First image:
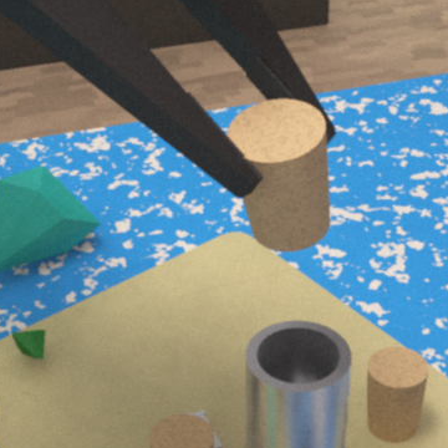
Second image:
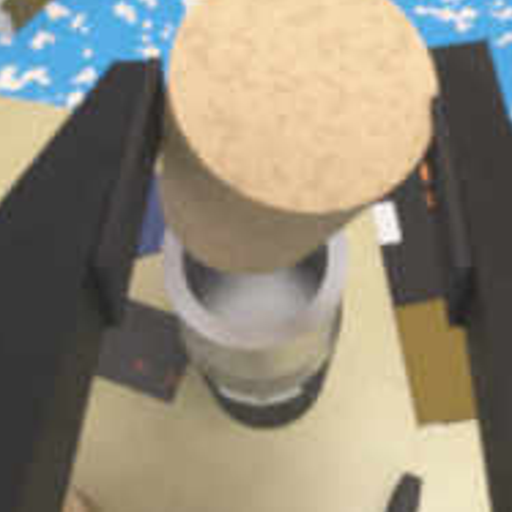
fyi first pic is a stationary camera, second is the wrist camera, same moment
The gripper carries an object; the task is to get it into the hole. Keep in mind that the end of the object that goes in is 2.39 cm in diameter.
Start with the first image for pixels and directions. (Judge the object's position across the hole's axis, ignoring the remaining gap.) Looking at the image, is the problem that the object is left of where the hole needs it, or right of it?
It's left of it.
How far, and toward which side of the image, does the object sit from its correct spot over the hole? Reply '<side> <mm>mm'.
left 3.0mm
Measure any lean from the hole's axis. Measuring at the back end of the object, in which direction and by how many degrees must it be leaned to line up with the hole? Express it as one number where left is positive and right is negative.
-7°
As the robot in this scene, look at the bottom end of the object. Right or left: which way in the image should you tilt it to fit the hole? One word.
left
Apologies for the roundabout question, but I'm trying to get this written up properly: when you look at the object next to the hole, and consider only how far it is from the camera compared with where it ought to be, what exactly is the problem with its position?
It's too far from the camera
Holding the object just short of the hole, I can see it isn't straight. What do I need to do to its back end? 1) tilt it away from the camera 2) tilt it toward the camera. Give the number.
1
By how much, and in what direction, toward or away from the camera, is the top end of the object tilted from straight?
9° toward the camera
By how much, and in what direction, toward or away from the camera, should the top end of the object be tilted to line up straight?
9° away from the camera
